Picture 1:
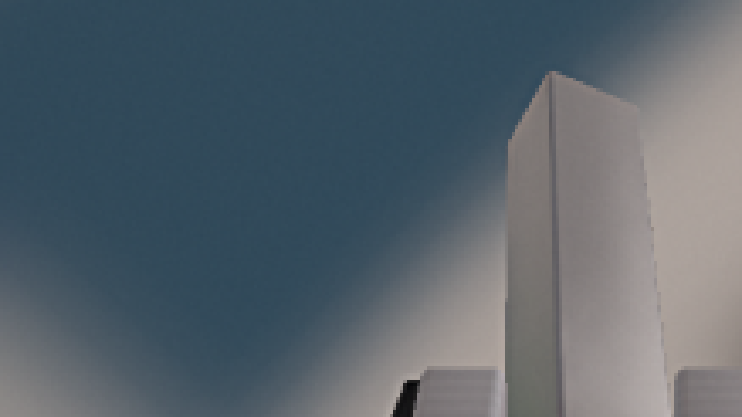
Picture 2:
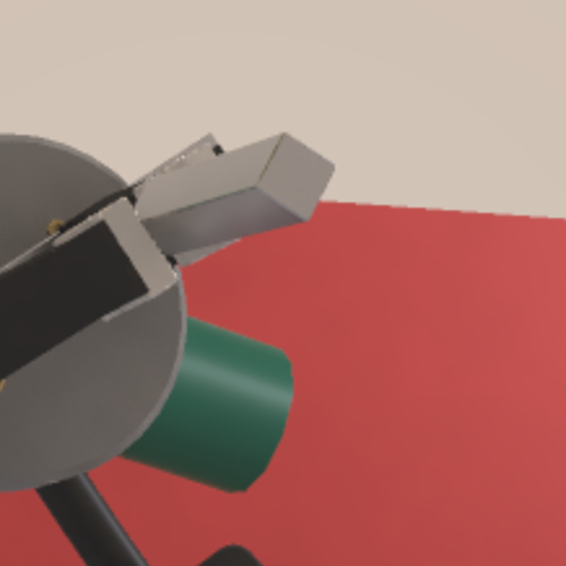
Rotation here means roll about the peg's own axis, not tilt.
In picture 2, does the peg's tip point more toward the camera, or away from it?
toward
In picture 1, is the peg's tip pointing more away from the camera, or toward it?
away
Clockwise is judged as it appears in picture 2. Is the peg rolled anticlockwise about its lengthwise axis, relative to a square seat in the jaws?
yes
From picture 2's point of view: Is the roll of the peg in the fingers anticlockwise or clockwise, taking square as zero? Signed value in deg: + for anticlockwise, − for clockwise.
28
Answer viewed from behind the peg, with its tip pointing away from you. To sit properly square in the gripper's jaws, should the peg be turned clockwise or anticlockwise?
anticlockwise
